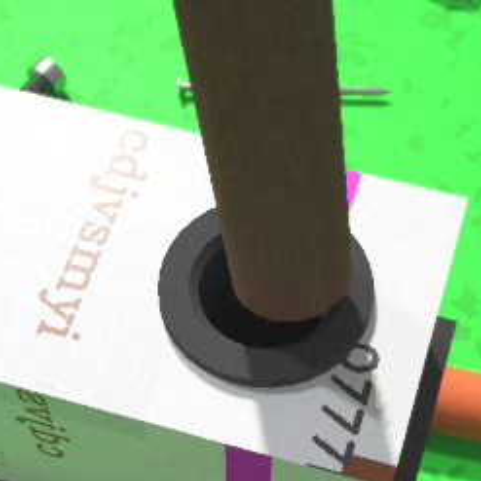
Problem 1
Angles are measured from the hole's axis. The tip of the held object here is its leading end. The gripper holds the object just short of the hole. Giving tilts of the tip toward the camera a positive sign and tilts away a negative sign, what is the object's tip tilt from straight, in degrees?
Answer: +7°
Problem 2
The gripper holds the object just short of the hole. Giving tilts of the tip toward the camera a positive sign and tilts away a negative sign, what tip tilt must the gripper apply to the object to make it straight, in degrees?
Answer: -7°
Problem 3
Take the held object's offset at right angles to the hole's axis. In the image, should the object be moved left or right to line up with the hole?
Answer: Left
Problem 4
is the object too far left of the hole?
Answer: no
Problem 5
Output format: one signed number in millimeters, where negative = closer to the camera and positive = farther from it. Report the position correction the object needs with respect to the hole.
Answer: 1.3
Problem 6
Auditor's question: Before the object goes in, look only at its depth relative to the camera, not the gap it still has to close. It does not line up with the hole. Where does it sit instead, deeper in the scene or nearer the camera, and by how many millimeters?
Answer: Nearer the camera, 1.3 mm
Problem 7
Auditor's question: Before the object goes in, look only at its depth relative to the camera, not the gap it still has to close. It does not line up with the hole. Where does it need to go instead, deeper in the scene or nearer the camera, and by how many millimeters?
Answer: Deeper in the scene, 1.3 mm
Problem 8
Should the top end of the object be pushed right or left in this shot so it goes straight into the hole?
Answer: Right.
